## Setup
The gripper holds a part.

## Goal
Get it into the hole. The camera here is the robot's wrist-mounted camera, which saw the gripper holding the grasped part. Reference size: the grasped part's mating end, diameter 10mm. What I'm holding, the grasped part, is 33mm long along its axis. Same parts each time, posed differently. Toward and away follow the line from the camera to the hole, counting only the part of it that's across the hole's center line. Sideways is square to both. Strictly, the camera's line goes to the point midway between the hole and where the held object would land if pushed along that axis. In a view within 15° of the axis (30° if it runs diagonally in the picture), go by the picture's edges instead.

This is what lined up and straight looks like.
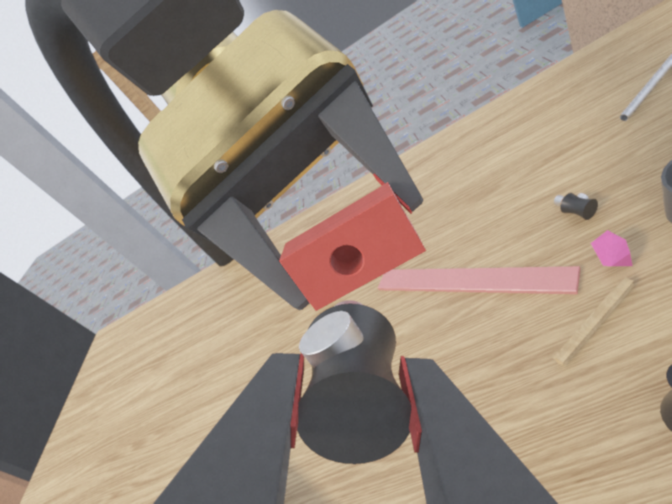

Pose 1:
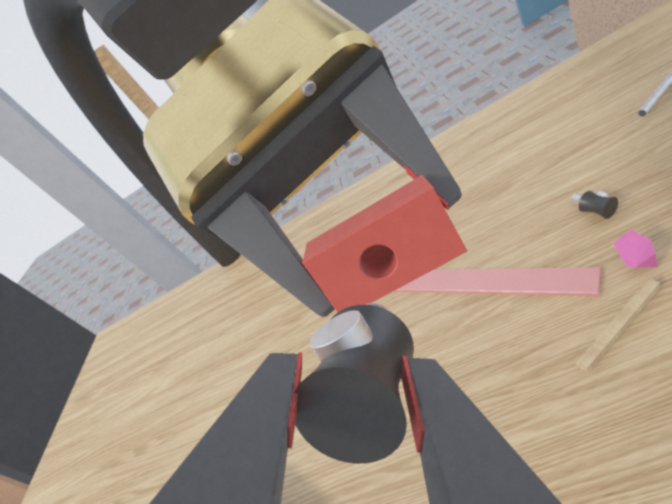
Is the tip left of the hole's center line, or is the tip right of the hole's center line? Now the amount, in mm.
left, 3.6 mm

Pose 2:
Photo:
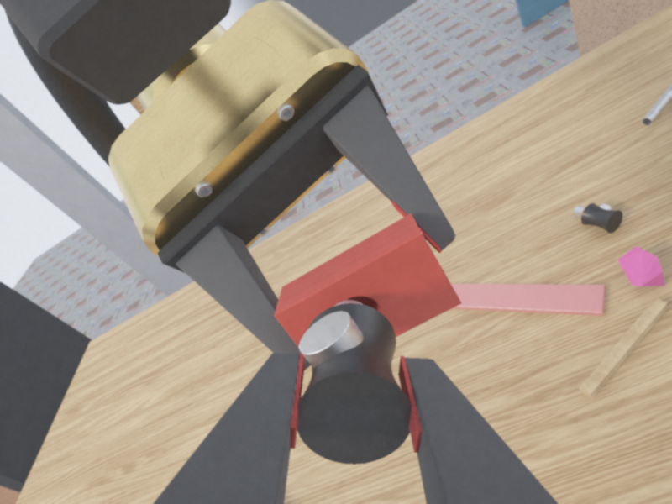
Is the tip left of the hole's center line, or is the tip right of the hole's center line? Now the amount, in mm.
left, 2.6 mm

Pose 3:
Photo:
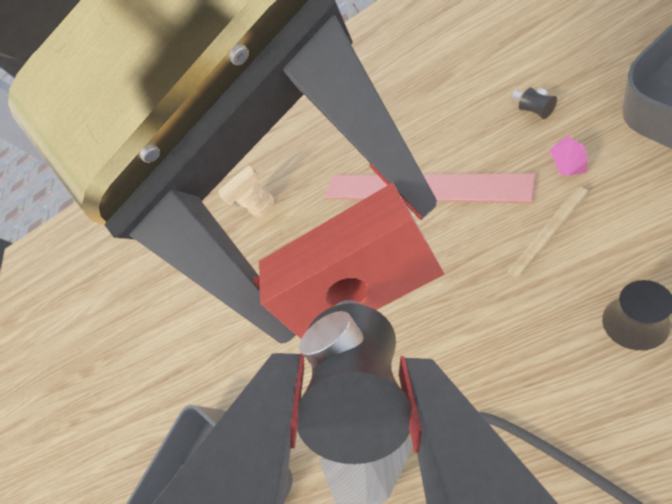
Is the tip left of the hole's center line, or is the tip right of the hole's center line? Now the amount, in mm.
left, 1.1 mm

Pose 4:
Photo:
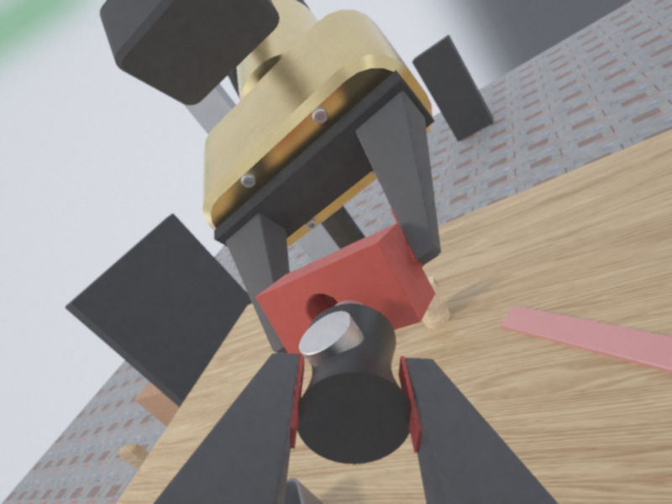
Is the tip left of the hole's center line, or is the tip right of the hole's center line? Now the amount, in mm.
right, 5.4 mm

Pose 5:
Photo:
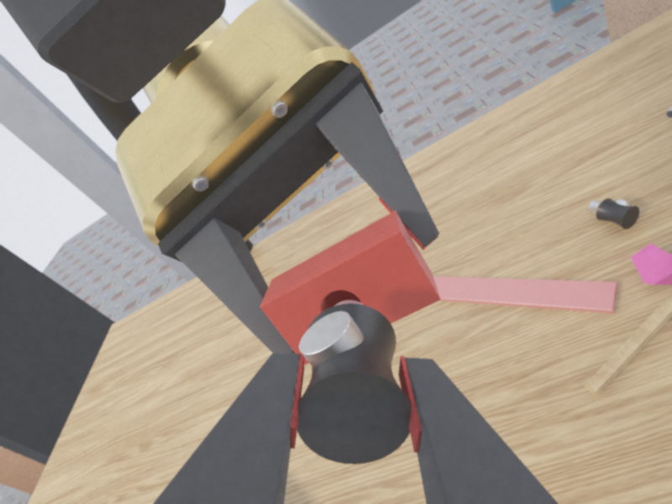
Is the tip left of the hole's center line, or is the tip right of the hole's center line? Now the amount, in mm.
right, 2.0 mm

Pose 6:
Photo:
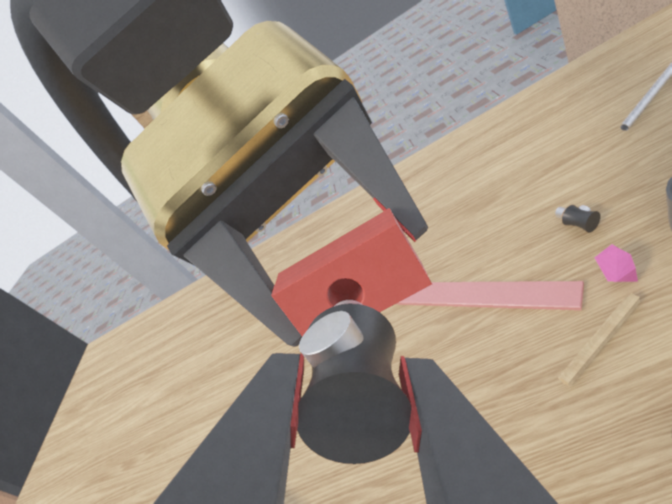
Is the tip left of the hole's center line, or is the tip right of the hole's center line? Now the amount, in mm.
right, 0.6 mm

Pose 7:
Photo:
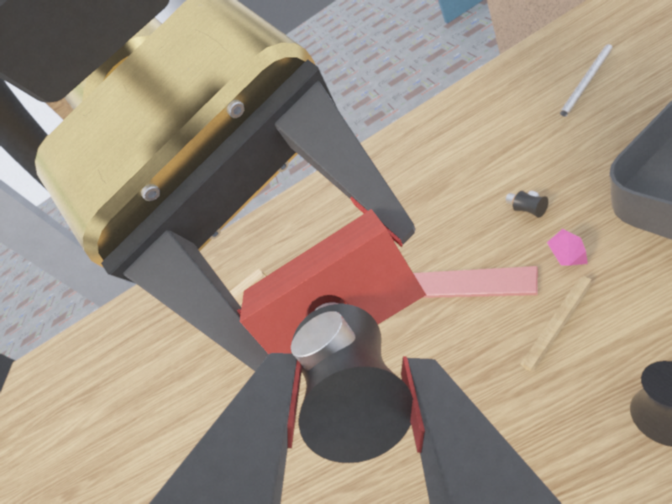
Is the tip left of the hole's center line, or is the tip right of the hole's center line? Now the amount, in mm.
right, 0.1 mm
